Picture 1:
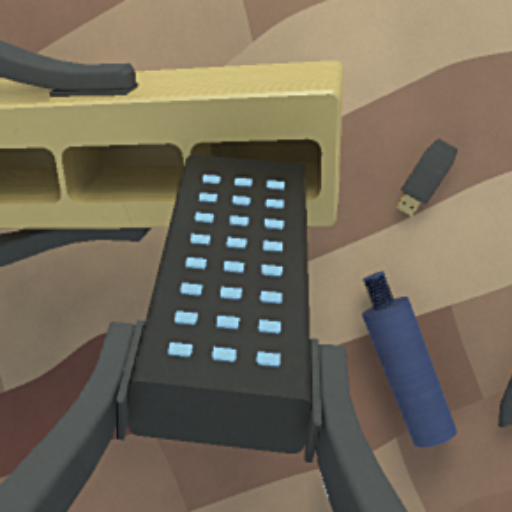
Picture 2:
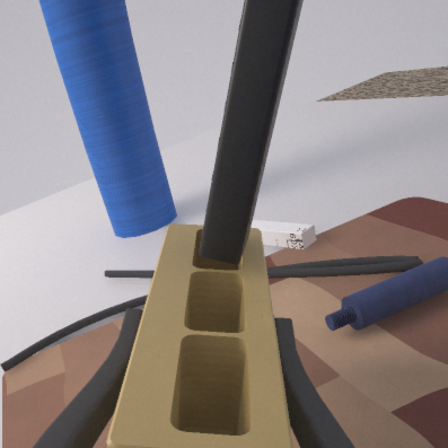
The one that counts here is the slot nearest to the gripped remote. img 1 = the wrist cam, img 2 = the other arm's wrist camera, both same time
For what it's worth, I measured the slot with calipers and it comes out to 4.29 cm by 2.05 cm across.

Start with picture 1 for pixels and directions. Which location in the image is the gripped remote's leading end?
(243, 182)

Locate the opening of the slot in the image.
(254, 171)

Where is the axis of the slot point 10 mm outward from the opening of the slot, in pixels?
(251, 182)

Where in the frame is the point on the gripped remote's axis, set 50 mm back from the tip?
(234, 264)

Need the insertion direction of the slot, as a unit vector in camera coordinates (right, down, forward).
[0.22, -0.54, 0.81]

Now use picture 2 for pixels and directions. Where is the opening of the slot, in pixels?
(218, 247)

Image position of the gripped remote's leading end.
(225, 245)

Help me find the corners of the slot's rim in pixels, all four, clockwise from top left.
(197, 228), (240, 230), (243, 271), (191, 268)

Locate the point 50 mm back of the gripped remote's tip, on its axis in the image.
(251, 117)

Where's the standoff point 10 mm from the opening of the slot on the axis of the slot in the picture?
(219, 225)

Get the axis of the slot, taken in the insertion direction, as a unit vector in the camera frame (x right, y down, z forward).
[-0.02, 0.83, 0.56]

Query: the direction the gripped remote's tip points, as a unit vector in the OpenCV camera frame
[-0.15, 0.85, 0.50]

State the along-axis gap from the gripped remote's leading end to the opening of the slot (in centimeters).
0.3 cm

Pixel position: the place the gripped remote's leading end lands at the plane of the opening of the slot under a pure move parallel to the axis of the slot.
(224, 251)

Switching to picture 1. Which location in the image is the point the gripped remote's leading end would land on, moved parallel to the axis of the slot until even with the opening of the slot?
(244, 180)

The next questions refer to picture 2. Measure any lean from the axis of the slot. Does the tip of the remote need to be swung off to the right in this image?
Yes.

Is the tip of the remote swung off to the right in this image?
No.

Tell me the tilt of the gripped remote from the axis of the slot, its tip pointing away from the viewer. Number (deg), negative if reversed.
-4

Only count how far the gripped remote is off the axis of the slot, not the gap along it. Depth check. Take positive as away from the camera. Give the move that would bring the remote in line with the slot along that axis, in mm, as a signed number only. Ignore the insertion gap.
+4

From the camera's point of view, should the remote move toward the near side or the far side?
Toward the far side.

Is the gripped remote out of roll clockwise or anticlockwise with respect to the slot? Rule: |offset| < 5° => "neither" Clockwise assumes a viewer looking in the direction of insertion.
clockwise

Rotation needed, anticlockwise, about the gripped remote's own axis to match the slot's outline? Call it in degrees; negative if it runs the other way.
8

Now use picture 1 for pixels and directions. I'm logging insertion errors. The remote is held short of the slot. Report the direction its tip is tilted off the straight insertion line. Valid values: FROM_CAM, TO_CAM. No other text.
TO_CAM

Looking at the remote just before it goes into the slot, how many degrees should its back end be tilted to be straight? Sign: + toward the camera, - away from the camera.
+5°
